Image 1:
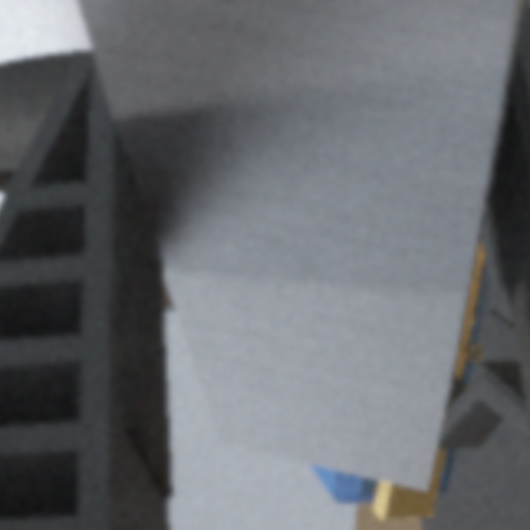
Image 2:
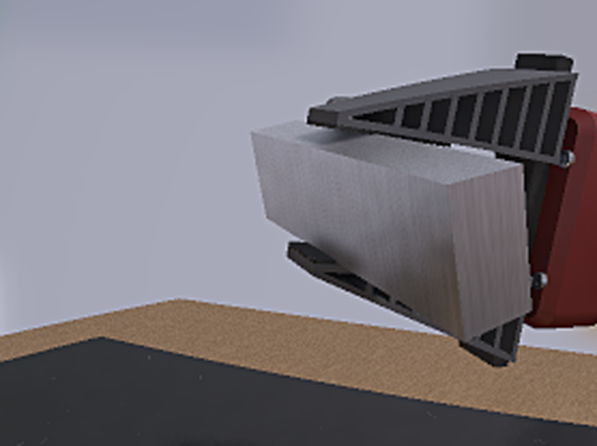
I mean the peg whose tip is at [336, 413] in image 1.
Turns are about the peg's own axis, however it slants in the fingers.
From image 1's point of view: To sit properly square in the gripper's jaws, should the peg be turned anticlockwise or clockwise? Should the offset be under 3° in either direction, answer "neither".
anticlockwise

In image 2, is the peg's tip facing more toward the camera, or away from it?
toward
